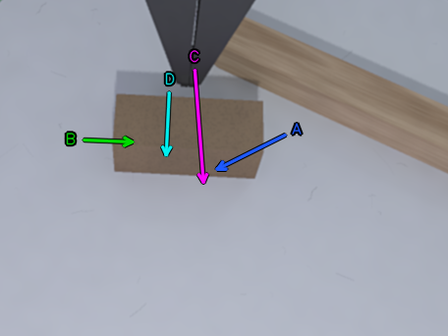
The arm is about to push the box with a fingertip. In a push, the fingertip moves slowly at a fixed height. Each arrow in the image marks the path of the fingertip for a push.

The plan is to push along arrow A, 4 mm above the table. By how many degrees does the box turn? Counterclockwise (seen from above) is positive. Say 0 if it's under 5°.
-12

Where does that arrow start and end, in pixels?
From (285, 135) to (217, 169)
